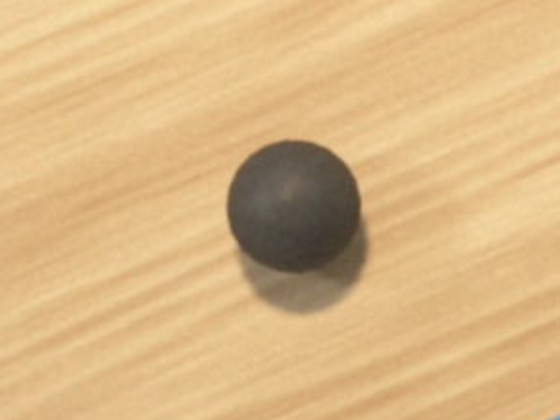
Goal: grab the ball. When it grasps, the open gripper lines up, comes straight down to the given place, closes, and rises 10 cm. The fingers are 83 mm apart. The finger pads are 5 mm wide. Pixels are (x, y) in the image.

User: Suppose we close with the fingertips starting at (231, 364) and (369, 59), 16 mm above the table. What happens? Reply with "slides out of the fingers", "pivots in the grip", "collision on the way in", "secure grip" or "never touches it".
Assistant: secure grip
